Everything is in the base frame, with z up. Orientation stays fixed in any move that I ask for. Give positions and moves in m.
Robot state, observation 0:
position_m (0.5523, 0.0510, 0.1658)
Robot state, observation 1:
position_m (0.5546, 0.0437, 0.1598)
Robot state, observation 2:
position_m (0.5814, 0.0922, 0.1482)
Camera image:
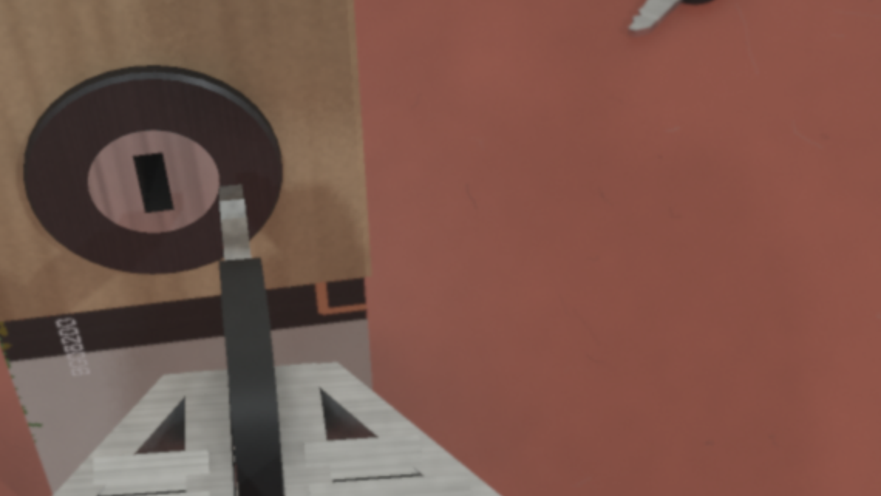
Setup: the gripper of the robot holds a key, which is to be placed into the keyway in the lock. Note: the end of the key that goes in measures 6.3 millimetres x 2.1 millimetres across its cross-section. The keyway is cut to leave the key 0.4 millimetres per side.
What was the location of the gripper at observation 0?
(0.5523, 0.0510, 0.1658)
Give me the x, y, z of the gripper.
(0.5814, 0.0922, 0.1482)
